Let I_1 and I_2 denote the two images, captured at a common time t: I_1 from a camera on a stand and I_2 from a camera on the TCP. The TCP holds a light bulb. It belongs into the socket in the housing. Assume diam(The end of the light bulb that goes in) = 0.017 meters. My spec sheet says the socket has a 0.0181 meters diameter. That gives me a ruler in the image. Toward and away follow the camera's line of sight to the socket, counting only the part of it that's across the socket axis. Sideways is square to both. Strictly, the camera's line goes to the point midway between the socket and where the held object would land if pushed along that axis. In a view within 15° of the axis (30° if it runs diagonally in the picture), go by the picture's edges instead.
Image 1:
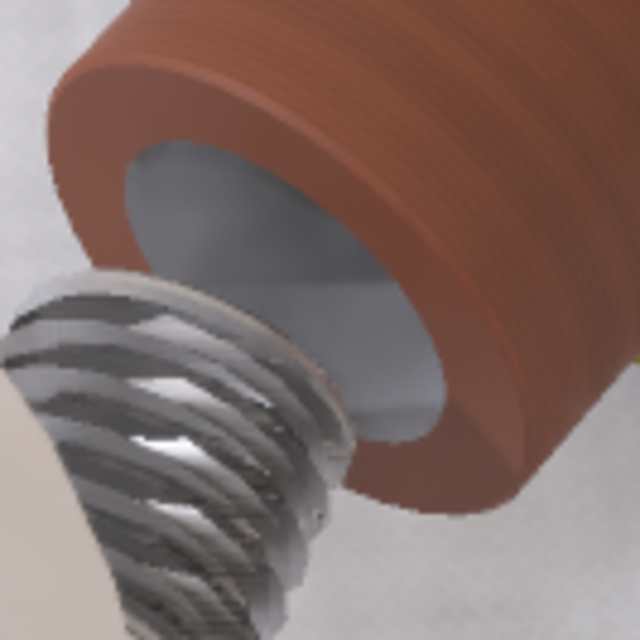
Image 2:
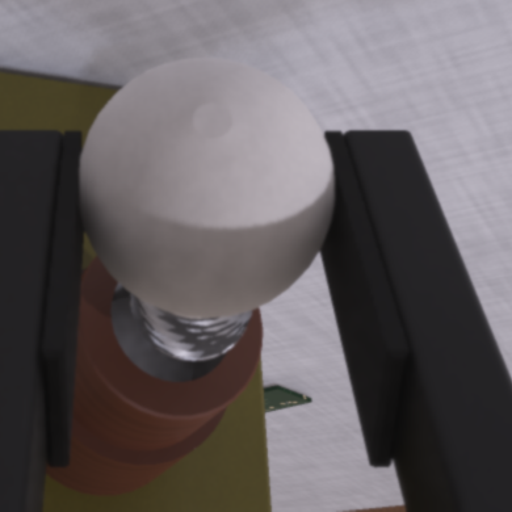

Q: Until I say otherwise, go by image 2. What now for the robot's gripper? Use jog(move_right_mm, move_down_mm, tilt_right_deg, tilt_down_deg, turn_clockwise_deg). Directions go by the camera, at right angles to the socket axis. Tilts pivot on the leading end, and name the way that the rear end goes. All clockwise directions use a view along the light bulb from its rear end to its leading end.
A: jog(-0.8, 0.0, 16, 1, 0)
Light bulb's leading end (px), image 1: (188, 373)
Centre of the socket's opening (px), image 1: (283, 293)
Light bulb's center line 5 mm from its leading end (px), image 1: (147, 464)
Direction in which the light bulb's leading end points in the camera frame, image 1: [0.36, -0.79, 0.50]
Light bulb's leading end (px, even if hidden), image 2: (191, 303)
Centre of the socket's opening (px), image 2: (172, 317)
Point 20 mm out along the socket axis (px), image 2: (220, 264)
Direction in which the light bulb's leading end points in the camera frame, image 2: [0.00, 0.60, 0.80]
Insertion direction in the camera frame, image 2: [-0.28, 0.56, 0.78]
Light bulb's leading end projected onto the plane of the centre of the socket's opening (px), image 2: (177, 317)
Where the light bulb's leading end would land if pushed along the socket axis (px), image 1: (269, 283)
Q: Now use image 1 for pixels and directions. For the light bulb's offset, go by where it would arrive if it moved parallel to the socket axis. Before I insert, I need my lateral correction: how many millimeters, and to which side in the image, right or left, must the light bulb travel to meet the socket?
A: 1 mm, right
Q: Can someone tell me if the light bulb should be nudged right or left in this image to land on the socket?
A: It should be nudged right.
